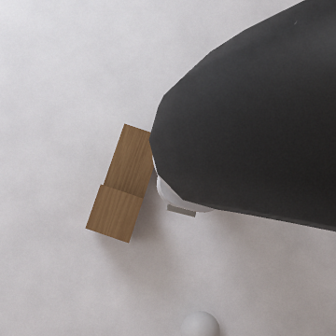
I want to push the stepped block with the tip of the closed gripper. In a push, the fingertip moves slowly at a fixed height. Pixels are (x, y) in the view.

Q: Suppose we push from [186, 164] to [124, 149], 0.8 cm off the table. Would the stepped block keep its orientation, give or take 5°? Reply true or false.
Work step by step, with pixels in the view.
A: In the view, it goes mostly left.
The center of mass is at [122, 194].
The push's line passes above the center of mass.
Pushing left, above the center of mass, turns it counterclockwise.
Answer: false
